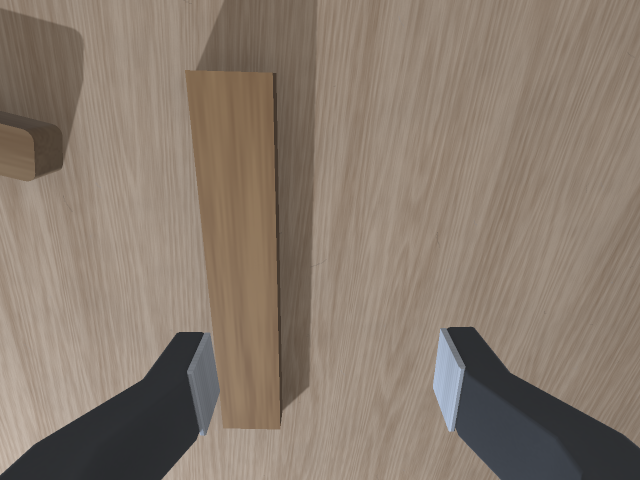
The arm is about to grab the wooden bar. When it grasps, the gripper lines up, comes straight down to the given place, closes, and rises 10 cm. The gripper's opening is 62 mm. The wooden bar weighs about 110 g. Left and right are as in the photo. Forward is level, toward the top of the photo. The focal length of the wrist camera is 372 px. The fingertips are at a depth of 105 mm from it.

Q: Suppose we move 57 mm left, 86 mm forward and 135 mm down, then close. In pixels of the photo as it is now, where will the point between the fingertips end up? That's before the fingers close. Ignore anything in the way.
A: [213, 50]

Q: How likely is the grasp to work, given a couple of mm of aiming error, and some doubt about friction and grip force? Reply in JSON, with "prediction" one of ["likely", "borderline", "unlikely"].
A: {"prediction": "unlikely"}

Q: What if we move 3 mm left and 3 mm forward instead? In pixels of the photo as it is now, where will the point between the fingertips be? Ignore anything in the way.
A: [313, 350]

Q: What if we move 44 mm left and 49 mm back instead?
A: [193, 475]

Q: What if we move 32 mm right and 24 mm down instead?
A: [418, 311]

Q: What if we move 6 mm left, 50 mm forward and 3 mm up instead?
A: [300, 192]
